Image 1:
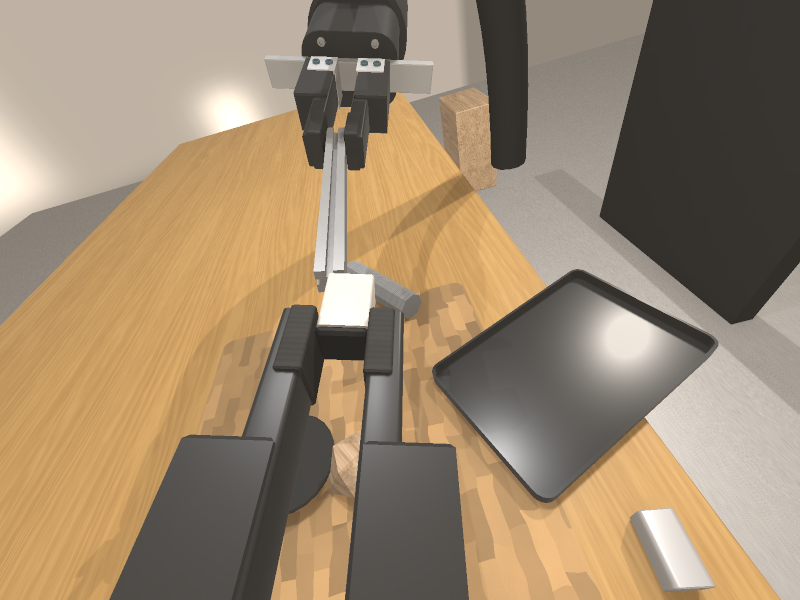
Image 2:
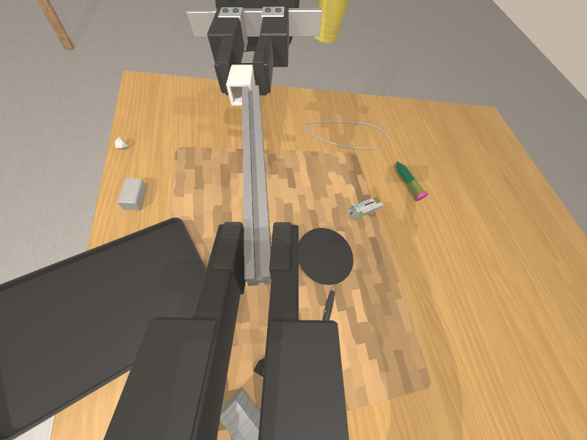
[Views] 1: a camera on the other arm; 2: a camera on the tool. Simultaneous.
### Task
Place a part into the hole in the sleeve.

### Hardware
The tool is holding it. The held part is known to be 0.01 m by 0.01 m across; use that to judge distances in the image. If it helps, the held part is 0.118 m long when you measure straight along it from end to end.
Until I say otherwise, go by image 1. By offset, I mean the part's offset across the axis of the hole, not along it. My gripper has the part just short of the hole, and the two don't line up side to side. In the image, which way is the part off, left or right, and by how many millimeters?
Left, 7.7 mm
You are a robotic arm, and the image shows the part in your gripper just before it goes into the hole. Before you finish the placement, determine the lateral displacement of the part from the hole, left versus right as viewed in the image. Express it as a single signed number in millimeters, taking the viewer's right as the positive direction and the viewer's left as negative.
-7.7 mm
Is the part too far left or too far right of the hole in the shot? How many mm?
Left, 7.7 mm
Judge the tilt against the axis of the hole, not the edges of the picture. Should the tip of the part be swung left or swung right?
It should be swung left.
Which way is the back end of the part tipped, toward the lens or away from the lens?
Away from the lens
